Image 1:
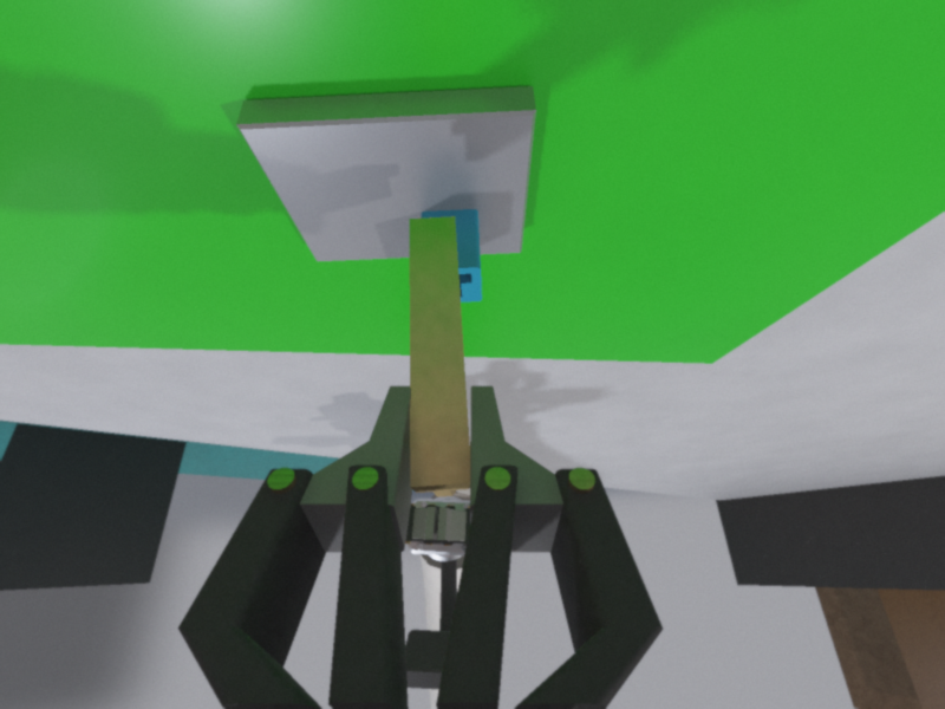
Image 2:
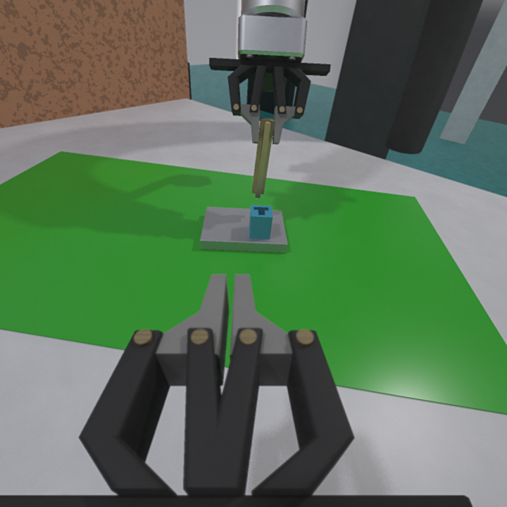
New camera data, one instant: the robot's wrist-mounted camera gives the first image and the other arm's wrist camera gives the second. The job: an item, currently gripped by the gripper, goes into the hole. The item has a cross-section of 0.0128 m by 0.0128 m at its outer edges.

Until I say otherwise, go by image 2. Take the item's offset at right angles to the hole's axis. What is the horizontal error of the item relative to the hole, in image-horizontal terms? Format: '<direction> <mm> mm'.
left 5.4 mm

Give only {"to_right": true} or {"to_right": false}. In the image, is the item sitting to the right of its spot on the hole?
{"to_right": false}

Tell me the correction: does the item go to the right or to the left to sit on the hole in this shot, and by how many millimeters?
To the right, 5.4 millimeters

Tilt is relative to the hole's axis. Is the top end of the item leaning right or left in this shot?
Right.

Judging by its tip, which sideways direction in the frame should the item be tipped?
Right

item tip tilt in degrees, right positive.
-2

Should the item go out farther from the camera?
No

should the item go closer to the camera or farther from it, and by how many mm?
closer to the camera, 29.0 mm
